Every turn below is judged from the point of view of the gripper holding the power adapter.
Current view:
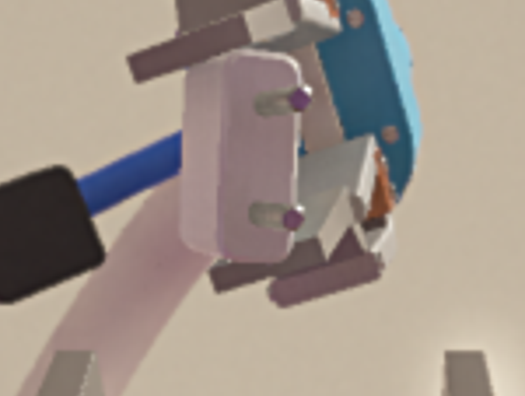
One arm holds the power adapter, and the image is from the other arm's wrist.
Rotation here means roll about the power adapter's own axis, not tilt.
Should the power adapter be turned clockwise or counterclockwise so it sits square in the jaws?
Clockwise
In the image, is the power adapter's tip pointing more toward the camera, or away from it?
Toward
